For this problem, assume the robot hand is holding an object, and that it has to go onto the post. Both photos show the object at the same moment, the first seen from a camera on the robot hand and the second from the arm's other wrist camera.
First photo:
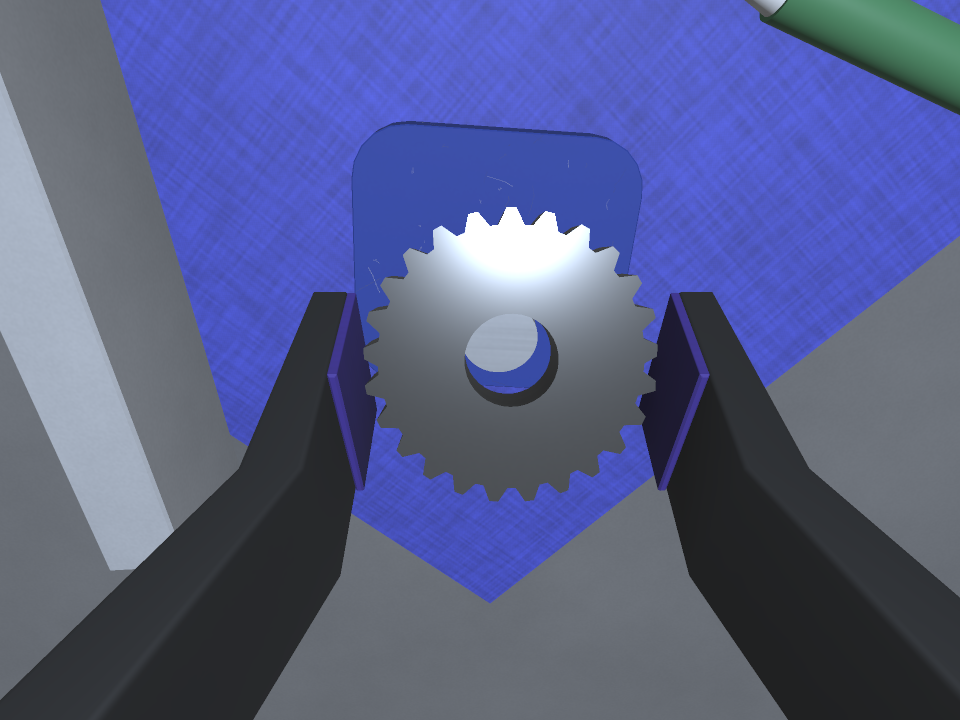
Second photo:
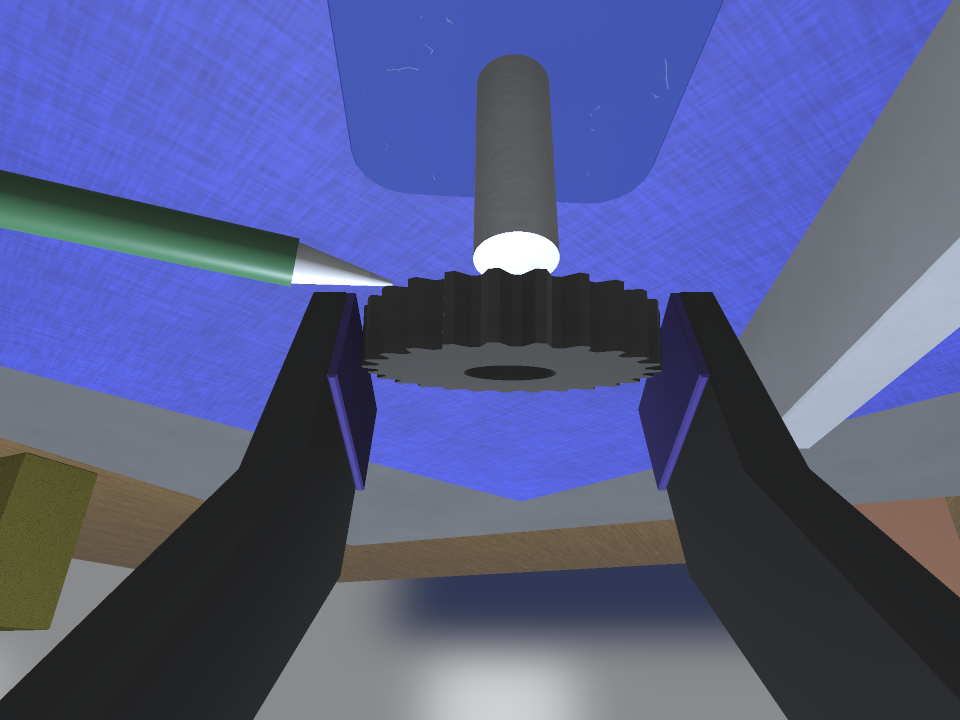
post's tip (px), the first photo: (499, 338)
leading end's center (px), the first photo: (507, 351)
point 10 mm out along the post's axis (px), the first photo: (501, 364)
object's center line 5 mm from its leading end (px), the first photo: (509, 356)
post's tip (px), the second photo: (516, 259)
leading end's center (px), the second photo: (510, 315)
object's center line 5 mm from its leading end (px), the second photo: (509, 348)
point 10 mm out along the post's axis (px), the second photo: (517, 315)
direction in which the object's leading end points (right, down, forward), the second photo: [0.02, -0.98, 0.18]
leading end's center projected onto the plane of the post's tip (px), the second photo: (509, 266)
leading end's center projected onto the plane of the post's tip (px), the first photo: (505, 328)
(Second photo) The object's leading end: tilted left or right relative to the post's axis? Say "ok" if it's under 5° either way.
ok
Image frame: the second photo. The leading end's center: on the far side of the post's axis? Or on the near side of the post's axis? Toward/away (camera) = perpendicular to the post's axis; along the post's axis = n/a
far side
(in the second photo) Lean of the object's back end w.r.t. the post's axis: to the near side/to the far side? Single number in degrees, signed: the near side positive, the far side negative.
-17
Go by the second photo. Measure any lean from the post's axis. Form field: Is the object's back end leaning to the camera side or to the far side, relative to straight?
The back end leans 17° to the far side.
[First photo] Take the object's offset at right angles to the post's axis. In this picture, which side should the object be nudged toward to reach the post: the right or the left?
It should be nudged toward the left.
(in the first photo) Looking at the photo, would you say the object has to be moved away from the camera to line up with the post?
Yes
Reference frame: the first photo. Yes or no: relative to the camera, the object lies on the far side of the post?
No
